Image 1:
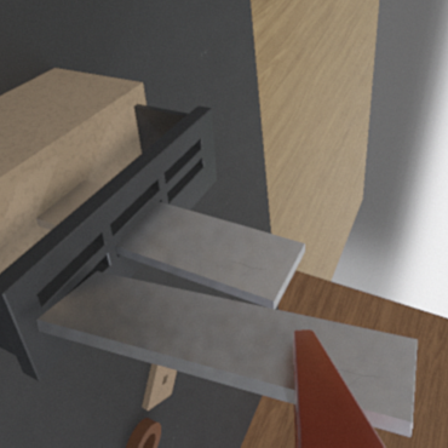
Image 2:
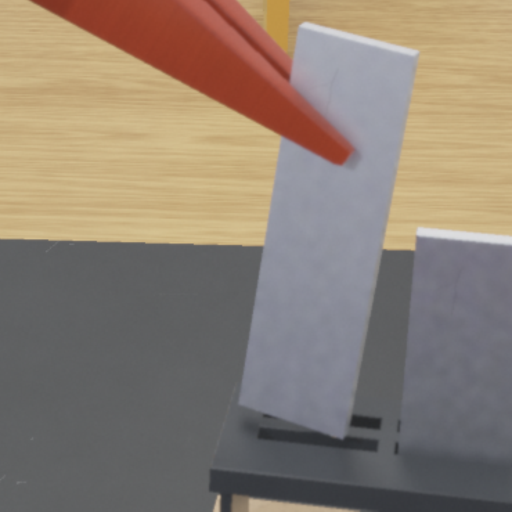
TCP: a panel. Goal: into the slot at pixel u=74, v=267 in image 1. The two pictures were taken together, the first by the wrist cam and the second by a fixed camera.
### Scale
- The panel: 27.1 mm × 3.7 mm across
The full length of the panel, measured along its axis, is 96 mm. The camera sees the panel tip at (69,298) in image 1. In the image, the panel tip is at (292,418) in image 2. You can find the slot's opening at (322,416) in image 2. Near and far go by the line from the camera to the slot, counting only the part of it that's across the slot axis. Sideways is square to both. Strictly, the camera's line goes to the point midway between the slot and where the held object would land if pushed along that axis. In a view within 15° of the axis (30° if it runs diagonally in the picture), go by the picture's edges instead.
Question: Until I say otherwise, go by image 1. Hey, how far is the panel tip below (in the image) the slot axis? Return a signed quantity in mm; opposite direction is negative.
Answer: 8.7
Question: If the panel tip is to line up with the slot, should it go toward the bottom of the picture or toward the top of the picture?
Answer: up
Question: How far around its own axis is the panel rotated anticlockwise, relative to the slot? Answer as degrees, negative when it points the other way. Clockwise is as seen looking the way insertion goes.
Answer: -14
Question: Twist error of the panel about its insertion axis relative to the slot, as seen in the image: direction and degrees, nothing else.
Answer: clockwise 14°
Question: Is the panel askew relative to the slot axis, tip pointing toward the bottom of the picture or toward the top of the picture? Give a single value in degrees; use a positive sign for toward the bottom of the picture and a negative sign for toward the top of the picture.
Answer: 7
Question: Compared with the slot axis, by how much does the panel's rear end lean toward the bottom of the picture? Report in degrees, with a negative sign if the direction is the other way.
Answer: -7
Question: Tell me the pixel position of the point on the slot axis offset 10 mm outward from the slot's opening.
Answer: (99,277)
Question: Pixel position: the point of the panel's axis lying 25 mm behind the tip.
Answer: (141,316)
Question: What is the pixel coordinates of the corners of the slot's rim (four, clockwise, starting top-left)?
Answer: (37,294), (102,232), (105,244), (42,307)
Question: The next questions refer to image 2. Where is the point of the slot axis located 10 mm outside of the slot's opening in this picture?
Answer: (324,382)
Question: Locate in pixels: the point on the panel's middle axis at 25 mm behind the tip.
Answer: (308,326)
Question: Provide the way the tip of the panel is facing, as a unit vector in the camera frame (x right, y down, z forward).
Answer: [-0.15, 0.92, 0.37]
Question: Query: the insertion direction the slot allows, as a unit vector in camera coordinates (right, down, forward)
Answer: [-0.04, 0.90, 0.43]
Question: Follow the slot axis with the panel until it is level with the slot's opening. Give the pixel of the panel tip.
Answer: (292,427)
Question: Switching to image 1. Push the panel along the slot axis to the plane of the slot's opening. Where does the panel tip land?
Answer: (63,296)
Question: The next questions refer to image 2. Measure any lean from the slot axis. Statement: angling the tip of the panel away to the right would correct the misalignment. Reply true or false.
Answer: true
